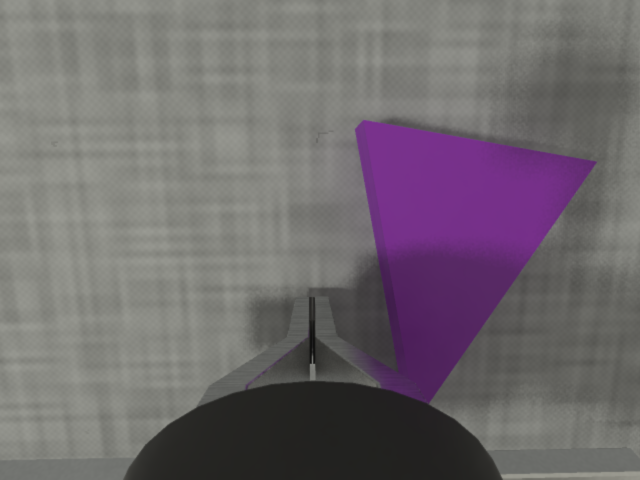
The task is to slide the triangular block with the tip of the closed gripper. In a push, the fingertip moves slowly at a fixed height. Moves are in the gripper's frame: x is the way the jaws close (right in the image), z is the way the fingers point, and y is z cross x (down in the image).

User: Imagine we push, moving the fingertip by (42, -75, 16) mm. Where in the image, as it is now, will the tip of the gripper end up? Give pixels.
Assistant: (431, 106)

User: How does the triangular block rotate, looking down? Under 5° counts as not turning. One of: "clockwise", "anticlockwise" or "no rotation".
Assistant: clockwise
